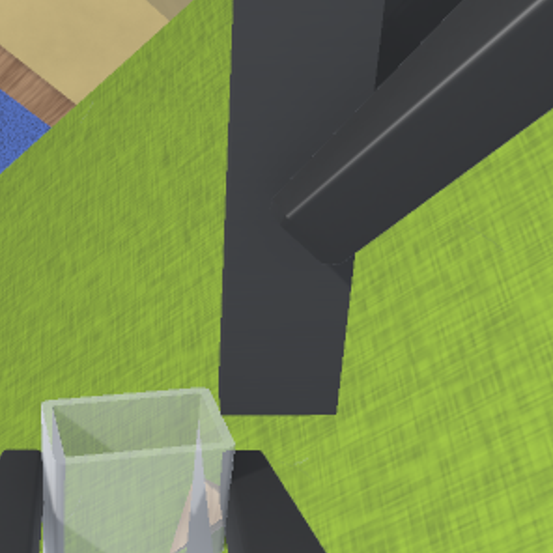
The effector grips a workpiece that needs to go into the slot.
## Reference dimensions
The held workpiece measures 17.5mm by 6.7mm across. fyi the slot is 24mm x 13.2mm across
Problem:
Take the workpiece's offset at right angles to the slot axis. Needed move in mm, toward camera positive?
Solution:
5.7 mm
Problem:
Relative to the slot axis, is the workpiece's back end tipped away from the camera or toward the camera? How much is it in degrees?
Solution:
1° toward
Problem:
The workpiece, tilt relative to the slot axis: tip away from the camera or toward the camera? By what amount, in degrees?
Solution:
1° away
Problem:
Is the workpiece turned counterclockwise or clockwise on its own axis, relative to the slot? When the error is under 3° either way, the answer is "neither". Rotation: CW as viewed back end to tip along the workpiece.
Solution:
Clockwise
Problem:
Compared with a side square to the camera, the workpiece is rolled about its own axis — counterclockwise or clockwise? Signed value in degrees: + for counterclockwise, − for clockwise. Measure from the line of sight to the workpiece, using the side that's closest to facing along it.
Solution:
9
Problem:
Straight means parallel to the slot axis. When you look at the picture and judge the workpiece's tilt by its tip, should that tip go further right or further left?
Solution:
The tip should go further left.
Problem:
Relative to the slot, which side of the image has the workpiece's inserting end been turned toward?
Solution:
Right
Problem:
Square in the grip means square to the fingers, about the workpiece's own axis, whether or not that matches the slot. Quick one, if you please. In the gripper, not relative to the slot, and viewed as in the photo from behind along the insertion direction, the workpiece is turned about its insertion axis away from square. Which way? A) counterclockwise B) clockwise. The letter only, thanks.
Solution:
B
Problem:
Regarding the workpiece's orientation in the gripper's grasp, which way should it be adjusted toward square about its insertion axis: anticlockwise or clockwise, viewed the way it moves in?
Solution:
Anticlockwise
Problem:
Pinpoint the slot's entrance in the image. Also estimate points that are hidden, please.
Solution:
[136, 423]
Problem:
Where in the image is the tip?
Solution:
[276, 403]
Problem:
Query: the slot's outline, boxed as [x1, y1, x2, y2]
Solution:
[52, 393, 223, 457]
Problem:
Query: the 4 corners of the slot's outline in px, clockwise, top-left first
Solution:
[52, 405], [200, 393], [223, 442], [65, 457]
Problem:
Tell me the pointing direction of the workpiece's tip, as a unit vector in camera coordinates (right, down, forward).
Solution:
[0.01, 0.83, 0.55]
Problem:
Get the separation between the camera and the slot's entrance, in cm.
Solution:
16.0 cm
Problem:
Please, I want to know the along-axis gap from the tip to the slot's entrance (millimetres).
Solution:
2.4
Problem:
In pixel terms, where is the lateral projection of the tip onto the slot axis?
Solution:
[136, 410]
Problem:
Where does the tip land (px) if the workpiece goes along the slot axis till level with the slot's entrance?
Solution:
[274, 415]
